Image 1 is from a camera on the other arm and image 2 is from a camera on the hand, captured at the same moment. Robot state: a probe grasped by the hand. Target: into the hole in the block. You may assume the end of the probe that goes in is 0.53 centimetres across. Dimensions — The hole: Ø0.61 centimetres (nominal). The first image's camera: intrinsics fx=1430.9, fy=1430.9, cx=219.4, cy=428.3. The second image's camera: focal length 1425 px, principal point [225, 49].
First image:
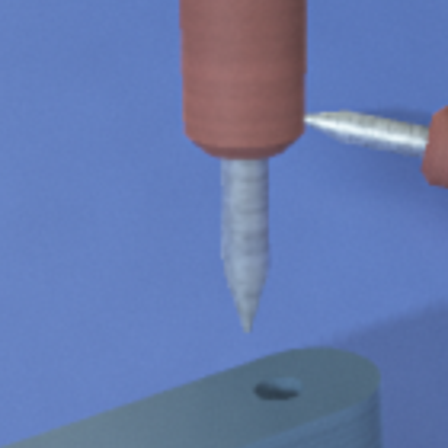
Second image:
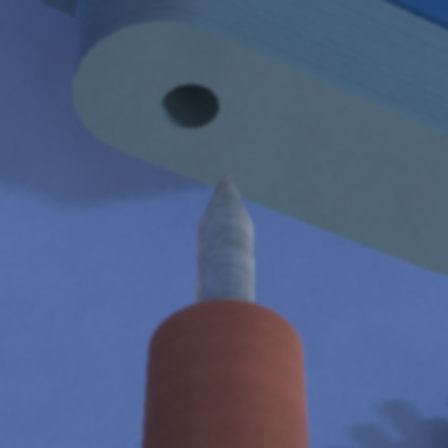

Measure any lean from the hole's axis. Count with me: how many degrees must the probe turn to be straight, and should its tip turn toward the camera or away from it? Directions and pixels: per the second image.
4 degrees, toward the camera.

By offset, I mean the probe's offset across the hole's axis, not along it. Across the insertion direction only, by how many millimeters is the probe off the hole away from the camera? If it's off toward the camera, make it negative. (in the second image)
+2 mm

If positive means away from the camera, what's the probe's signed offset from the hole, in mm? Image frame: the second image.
+2 mm

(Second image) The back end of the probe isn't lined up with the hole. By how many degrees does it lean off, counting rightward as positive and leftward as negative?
-3°

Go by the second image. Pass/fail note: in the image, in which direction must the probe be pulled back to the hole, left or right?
Left
